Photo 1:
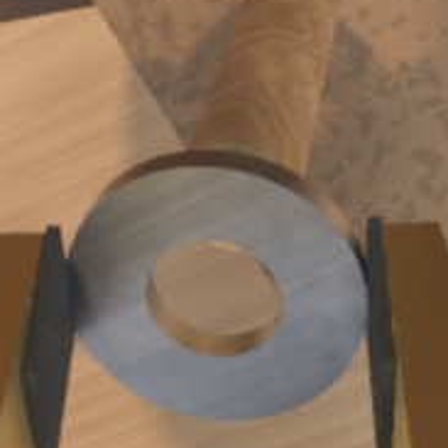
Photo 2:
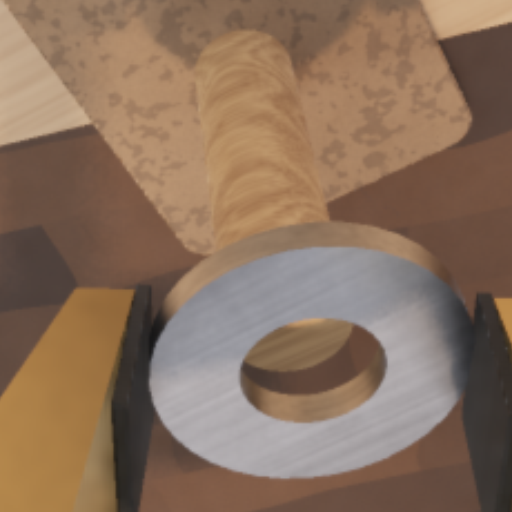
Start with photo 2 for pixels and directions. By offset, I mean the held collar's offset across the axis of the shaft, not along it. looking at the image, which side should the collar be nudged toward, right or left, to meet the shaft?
left
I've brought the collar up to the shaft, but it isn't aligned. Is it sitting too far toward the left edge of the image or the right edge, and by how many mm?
The right edge, 2 mm
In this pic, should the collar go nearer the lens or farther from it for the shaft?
Farther
